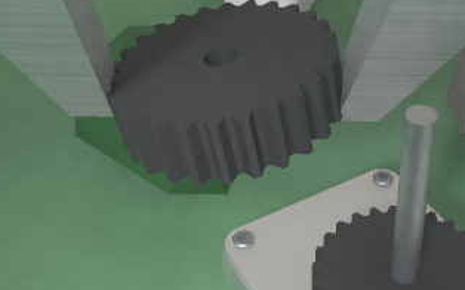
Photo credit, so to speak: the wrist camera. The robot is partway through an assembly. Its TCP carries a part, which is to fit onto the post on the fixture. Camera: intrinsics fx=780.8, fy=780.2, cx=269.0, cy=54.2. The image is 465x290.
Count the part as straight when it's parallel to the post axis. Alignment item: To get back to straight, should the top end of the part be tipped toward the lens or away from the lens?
The top end should be tipped 2.6° toward the lens.

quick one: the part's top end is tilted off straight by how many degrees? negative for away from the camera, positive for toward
-2.6°

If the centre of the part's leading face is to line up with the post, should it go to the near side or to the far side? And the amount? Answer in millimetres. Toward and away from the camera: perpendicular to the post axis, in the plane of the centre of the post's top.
6.6 mm to the far side

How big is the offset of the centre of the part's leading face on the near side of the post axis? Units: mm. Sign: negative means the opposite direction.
6.6
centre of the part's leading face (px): (233, 109)
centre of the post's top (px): (421, 114)
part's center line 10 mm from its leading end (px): (221, 61)
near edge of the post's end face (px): (422, 125)
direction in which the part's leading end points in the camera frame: [0.17, 0.84, 0.51]
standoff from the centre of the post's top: 5.1 mm
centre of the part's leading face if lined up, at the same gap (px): (423, 92)
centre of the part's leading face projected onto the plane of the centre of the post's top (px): (235, 132)
